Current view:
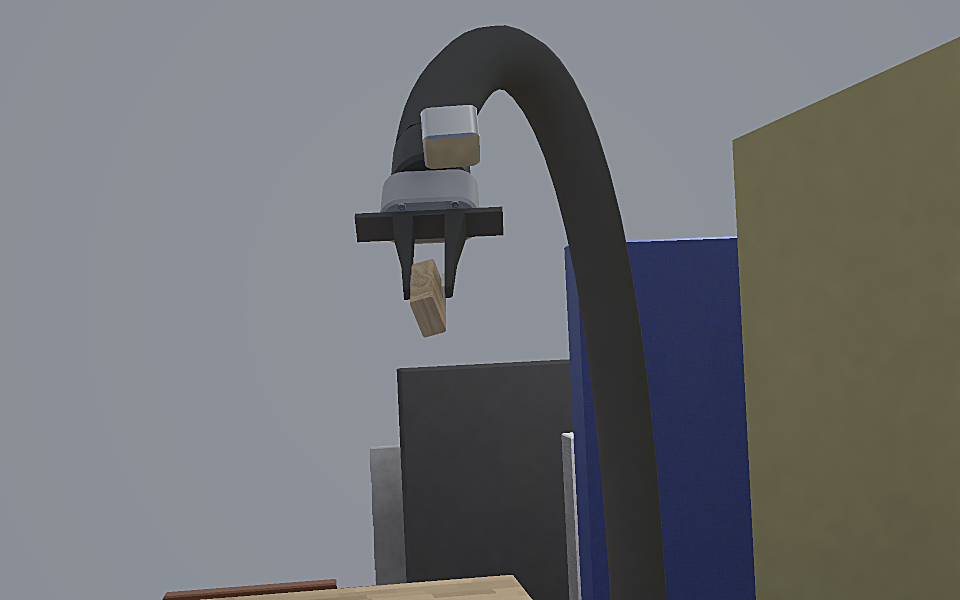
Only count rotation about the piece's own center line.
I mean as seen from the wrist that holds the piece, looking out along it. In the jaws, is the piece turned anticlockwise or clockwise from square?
Clockwise
